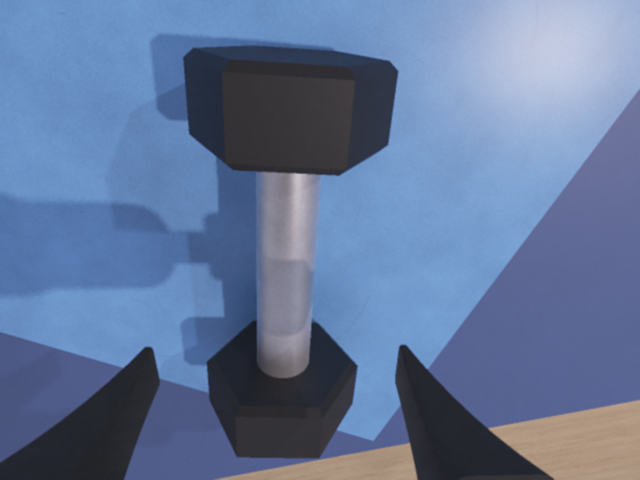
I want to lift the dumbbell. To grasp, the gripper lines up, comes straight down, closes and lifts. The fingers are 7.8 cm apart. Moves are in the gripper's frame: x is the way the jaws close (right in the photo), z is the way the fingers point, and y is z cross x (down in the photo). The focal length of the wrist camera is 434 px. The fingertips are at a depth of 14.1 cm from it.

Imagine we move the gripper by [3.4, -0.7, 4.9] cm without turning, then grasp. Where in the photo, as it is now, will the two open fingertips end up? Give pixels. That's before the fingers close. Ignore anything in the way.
[272, 267] and [456, 266]

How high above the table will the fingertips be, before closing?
2.8 cm

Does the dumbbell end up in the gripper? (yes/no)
no

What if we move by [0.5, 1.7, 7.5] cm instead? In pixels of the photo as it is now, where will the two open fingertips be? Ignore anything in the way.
[218, 281] and [375, 281]

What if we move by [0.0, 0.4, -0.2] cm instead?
[156, 380] and [396, 378]

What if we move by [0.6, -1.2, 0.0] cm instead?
[169, 334] and [418, 332]

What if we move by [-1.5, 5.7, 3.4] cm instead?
[166, 406] and [338, 404]

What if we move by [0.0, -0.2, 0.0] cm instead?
[155, 360] and [397, 358]

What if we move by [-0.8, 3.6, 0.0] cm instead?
[148, 439] and [364, 436]

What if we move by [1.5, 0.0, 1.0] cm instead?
[210, 344] and [434, 342]
